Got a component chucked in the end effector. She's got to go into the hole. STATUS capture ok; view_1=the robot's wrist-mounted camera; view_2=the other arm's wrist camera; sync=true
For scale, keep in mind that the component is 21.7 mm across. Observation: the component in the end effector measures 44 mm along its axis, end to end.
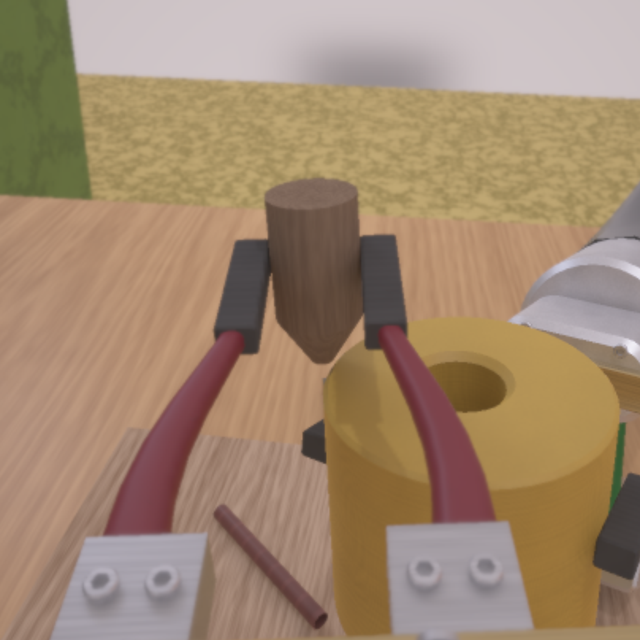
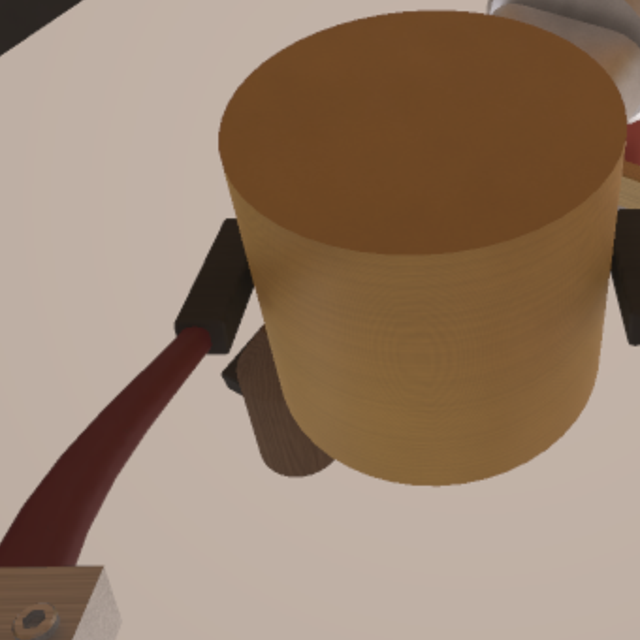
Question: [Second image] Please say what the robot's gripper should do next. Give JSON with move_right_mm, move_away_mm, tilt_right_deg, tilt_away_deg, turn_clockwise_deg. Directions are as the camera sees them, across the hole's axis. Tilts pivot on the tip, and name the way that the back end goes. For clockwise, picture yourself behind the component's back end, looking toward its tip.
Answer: {"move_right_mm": 31.5, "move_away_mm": -15.0, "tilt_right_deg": 1, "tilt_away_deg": -1, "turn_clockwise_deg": 0}
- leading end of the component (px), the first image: [322, 358]
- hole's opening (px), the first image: [459, 379]
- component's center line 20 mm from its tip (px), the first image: [317, 287]
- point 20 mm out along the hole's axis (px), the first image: [461, 304]
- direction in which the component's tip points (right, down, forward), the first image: [0.04, 0.93, 0.37]
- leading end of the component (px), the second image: [275, 326]
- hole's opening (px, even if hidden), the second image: [427, 350]
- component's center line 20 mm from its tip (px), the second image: [288, 381]
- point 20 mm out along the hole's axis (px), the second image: [432, 406]
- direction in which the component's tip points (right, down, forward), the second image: [0.00, -0.74, -0.67]
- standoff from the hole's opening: 0.2 mm
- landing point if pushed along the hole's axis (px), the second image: [275, 326]
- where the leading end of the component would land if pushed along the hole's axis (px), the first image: [322, 359]
